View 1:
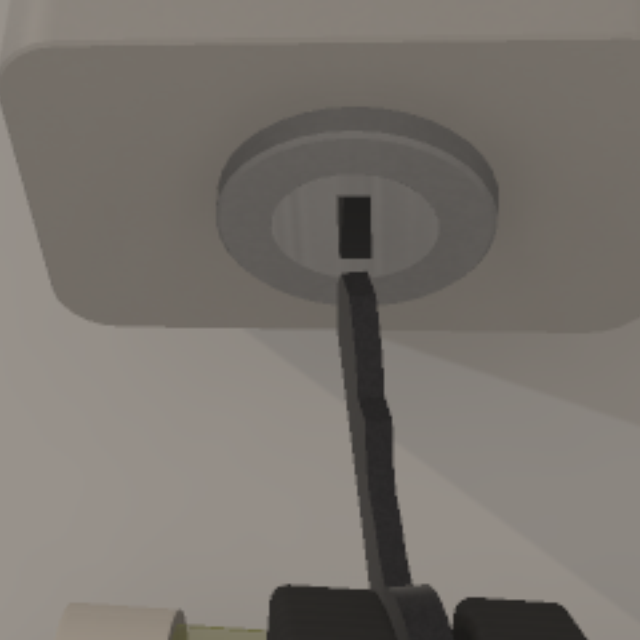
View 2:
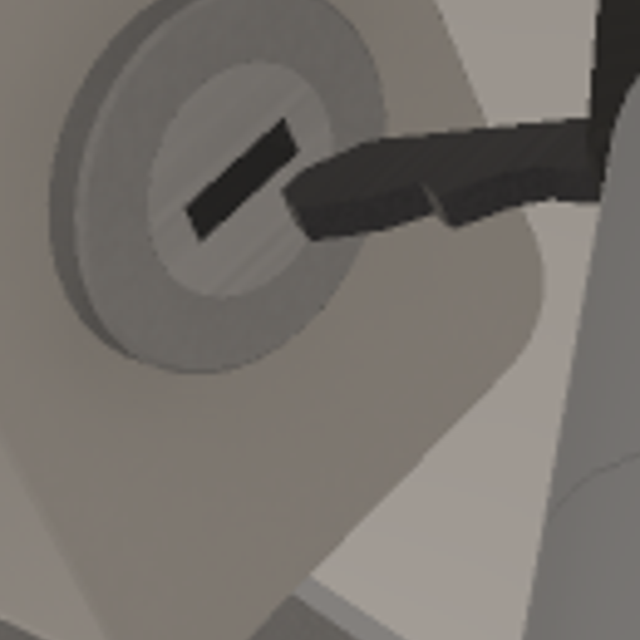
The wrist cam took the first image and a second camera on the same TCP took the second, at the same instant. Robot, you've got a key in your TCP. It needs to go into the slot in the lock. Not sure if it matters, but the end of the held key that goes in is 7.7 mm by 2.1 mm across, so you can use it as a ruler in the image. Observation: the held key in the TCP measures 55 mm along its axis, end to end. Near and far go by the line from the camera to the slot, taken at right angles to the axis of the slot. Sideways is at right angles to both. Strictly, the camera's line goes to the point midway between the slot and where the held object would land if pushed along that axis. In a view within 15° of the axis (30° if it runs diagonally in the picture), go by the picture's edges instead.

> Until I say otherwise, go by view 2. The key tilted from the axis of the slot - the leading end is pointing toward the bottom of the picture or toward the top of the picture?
down
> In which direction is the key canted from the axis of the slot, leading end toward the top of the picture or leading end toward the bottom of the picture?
down
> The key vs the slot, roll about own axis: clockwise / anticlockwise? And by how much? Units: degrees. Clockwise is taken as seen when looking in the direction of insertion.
clockwise, 9°
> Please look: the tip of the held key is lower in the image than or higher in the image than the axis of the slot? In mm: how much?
higher, 0.1 mm
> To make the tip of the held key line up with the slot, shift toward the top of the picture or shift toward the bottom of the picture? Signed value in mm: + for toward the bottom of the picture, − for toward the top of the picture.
0.1
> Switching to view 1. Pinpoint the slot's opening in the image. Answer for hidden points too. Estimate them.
(354, 228)
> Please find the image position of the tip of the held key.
(352, 277)
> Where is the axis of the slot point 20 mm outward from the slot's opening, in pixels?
(339, 437)
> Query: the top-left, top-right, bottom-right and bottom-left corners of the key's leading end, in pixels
(340, 273), (367, 271), (363, 282), (337, 284)
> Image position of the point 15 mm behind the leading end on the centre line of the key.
(374, 453)
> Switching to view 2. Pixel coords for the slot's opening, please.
(242, 179)
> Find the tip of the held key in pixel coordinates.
(299, 195)
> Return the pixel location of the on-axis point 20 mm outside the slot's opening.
(483, 258)
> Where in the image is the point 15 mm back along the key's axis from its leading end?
(502, 176)
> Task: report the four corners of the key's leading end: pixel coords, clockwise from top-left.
(279, 190), (303, 168), (318, 200), (294, 222)
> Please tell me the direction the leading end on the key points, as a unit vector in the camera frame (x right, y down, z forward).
[-0.83, 0.16, 0.54]
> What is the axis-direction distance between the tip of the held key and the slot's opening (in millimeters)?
4.9 mm
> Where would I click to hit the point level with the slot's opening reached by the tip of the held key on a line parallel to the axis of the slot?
(242, 177)
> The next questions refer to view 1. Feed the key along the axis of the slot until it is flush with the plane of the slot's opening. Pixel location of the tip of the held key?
(355, 228)
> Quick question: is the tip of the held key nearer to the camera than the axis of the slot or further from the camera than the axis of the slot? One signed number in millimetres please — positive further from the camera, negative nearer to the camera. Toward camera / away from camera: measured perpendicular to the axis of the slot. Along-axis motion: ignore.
0.1
